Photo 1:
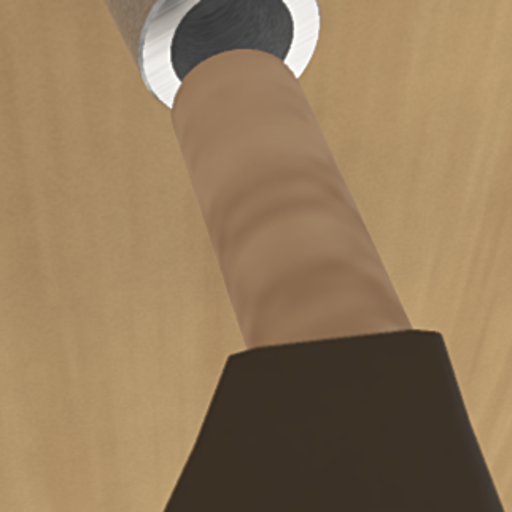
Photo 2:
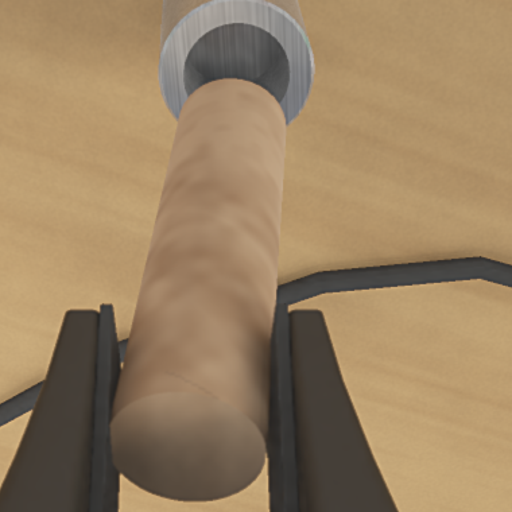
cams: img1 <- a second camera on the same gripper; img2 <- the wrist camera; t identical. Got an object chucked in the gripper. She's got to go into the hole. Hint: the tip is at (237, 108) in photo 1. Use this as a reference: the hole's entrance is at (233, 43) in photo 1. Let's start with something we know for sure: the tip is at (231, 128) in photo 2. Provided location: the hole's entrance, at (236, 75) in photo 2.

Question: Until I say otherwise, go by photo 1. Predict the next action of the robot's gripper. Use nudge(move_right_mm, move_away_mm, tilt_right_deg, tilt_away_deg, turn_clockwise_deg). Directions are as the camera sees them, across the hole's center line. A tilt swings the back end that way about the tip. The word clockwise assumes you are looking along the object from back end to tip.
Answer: nudge(2.9, 1.1, 5, 7, 0)

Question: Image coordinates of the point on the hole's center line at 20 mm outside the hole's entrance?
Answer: (305, 167)

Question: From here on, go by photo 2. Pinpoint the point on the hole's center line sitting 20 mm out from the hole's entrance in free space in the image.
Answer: (243, 142)

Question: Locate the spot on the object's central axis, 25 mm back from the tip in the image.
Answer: (214, 248)

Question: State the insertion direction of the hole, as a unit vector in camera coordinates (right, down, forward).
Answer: [0.00, -0.57, 0.82]

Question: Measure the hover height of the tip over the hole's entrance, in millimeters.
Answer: 9.7 mm

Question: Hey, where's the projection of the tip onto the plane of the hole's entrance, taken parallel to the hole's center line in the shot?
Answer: (229, 97)

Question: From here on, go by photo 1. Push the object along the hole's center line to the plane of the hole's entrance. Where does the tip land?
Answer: (205, 50)

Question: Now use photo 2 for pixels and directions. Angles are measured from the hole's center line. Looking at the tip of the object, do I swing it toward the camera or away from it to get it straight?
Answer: Away

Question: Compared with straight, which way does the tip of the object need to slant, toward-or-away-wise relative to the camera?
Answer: Away from the camera
